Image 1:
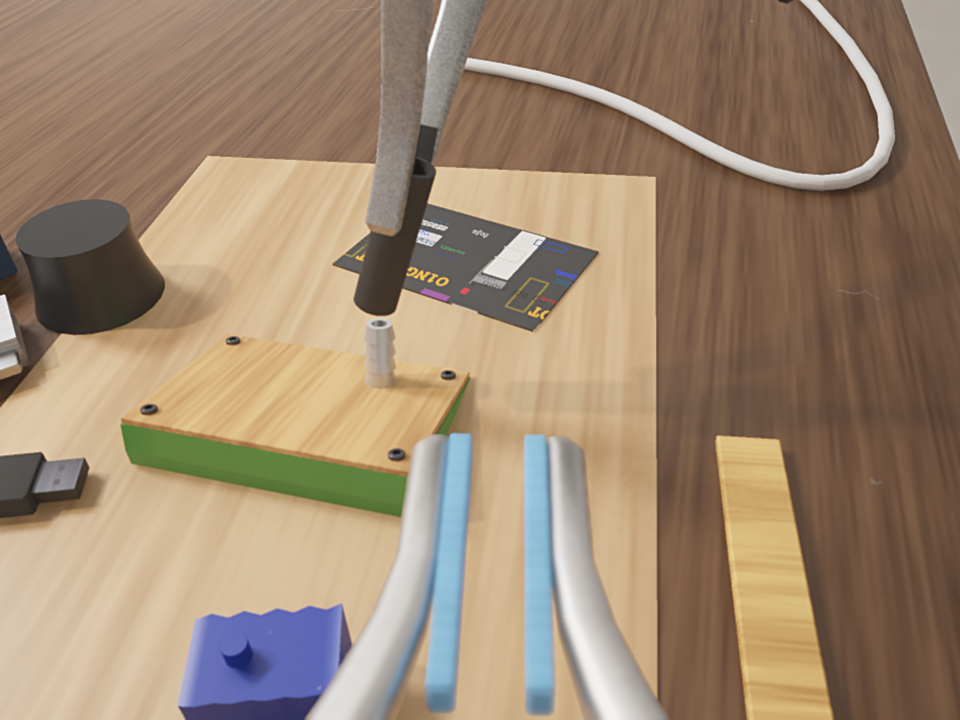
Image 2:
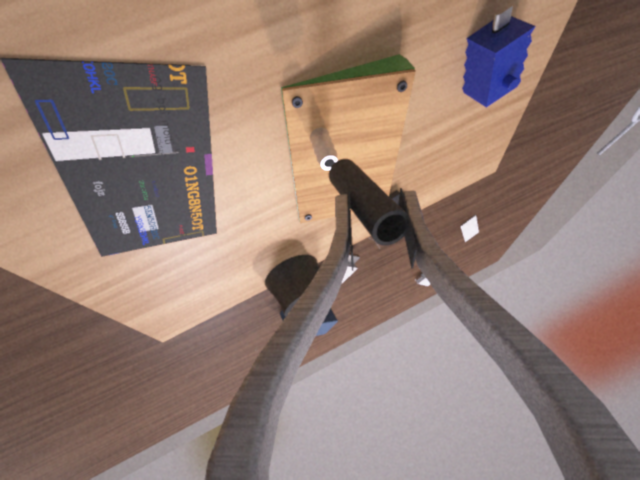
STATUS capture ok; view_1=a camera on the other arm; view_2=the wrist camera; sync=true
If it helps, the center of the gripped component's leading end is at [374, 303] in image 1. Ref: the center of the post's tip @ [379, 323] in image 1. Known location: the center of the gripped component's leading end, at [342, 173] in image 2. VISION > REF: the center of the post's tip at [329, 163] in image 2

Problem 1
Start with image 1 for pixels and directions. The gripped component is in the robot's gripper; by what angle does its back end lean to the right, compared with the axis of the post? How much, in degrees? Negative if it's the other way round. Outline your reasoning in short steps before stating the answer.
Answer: Leading end at [374, 303]
20 mm back along its center line: [390, 245]
If it were straight, that would be at [373, 238]
The difference has a component of 17.3 px to the right
At about 3.61 px/mm, that's 17.3 / 3.61 = 4.8 mm
Its back end leans asin(4.8 / 20) = 14° that way, so its leading end points to the left
Final answer: +14
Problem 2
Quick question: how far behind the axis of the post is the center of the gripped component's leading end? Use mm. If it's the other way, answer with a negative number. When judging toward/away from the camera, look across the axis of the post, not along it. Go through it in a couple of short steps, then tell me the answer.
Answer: Image 1: leading end at [374, 303], post at [379, 323]
Image 2: leading end at [342, 173], post at [329, 163]
Let g be the gap along the axis, d the offset away from image 1's camera, and s the offset to the right in image 1
s ≈ -1.1 mm
In image 1 it looks 5.8 mm out along the axis: 0.91 g + 0.42 d = 5.8
In image 2 it looks 3.8 mm across the axis (right is positive): -0.99 d - 0.11 s = 3.8
Solving: g = 8.1 mm, d = -3.7 mm
Final answer: -3.7
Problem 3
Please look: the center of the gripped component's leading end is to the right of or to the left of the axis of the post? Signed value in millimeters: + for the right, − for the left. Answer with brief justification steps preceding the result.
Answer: Leading end at [374, 303], post at [379, 323]
Gap along the axis ≈ 8.1 mm
Pushed straight on, it lands at [375, 329]
Its miss has a component of 3.7 px to the left
Scale that way ≈ 3.39 px/mm
Offset = 3.7 / 3.39 = 1.1 mm
Final answer: -1.1
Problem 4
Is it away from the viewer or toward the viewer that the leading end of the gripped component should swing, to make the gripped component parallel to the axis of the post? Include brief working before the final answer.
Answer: If it were straight, the gripped component would be seen about 66° from end-on
It's seen about 56° from end-on
Its back end leans 66 - 56 = 10° toward the viewer, so its leading end points away from the viewer
Final answer: toward
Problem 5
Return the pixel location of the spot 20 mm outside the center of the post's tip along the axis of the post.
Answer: [377, 260]
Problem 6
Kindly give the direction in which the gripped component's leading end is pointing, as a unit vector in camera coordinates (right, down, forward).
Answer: [-0.29, 0.76, 0.58]
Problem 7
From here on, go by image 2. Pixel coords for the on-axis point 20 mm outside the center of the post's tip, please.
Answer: [341, 194]
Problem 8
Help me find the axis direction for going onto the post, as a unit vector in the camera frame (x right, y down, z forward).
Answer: [-0.22, -0.79, 0.58]
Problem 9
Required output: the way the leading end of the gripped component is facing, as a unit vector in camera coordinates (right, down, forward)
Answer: [-0.28, -0.56, 0.78]
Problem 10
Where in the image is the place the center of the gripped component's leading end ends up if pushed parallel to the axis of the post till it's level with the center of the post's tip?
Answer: [337, 160]
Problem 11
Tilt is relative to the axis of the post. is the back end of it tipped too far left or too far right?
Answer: right
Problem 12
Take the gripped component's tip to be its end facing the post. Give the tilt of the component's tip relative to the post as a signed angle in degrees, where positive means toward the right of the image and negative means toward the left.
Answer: -9°
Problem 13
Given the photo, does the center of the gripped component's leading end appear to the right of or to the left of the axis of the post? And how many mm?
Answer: 3.8 mm right
